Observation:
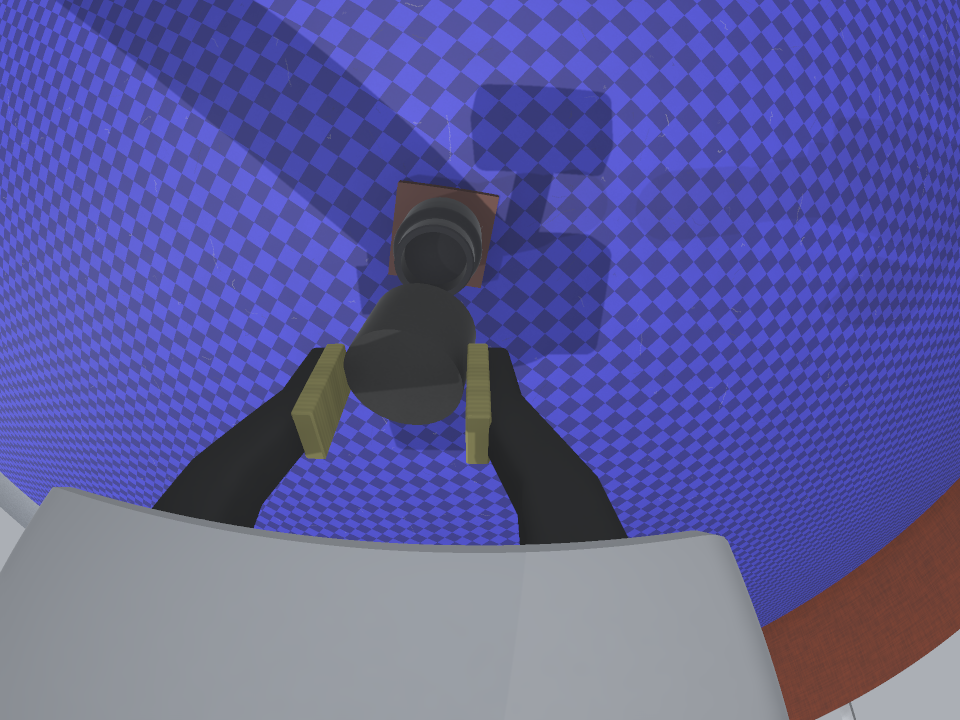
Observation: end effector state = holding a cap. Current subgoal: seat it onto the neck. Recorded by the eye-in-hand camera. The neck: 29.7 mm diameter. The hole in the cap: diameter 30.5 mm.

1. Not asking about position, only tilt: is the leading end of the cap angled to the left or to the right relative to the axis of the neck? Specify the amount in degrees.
Right, 7 deg
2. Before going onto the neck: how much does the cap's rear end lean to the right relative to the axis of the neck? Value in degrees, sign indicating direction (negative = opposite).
-7
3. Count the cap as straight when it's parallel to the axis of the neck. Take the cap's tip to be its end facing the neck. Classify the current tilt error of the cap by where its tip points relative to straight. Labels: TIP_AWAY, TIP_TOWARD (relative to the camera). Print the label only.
TIP_TOWARD
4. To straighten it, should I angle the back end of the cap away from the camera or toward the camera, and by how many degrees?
Toward the camera, 7 degrees
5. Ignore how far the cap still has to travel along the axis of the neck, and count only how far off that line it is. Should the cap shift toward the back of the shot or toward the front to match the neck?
Toward the front
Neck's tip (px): [433, 263]
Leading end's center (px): [423, 330]
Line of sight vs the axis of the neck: 21 deg
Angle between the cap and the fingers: 10 deg
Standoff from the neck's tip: 32 mm
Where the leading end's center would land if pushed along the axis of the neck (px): [432, 288]
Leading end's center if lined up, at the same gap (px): [424, 301]
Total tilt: 10 deg
